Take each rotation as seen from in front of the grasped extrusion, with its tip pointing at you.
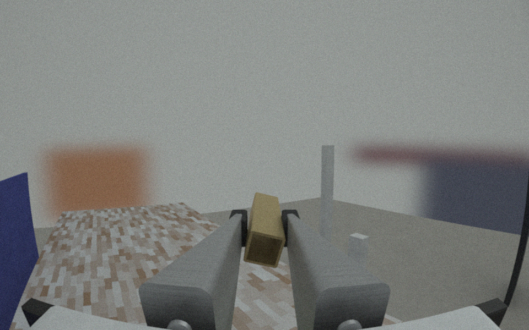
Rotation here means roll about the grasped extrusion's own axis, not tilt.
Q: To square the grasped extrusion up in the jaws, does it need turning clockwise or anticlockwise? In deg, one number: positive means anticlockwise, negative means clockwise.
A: -14
